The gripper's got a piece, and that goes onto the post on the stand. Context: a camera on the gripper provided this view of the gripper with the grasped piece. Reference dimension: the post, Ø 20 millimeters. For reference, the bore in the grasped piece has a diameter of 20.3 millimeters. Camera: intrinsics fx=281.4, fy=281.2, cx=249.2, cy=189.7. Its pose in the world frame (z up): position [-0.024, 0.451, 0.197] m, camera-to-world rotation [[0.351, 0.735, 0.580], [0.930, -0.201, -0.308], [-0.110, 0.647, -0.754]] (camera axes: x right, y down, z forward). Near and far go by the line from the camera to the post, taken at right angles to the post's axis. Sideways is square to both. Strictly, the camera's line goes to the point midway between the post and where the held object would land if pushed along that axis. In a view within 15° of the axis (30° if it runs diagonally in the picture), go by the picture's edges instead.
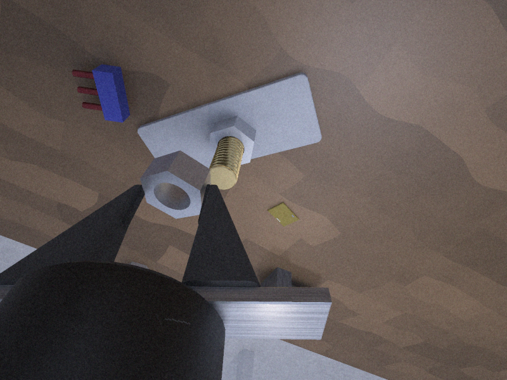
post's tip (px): (221, 178)
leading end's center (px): (183, 175)
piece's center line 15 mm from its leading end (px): (173, 194)
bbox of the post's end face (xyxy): [207, 167, 235, 189]
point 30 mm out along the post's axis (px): (211, 211)
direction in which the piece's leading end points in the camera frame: [0.21, -0.69, 0.69]
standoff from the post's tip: 16.6 mm
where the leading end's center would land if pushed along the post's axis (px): (191, 159)
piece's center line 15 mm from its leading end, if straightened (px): (175, 193)
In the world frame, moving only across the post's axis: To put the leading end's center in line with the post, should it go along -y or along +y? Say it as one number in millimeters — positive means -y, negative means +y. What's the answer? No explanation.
-11.9
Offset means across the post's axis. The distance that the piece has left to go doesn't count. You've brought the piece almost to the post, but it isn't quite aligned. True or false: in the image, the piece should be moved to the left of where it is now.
False
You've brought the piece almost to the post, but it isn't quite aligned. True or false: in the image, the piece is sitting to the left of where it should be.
True
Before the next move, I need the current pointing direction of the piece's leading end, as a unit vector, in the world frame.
[-0.03, 0.12, -0.99]
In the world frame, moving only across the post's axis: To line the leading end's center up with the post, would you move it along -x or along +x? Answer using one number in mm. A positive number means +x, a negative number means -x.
19.0
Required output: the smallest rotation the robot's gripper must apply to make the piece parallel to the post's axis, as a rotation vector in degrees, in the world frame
[-7, -2, 0]
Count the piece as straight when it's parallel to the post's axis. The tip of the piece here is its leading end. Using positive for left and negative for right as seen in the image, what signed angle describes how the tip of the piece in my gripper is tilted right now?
-4°
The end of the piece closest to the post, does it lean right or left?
It leans right.
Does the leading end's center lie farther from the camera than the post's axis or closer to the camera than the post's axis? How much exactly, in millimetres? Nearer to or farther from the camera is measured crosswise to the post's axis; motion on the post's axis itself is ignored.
closer, 6.0 mm
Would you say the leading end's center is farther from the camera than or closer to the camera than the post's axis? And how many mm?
closer, 6.0 mm
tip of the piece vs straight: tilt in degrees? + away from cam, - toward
-6°
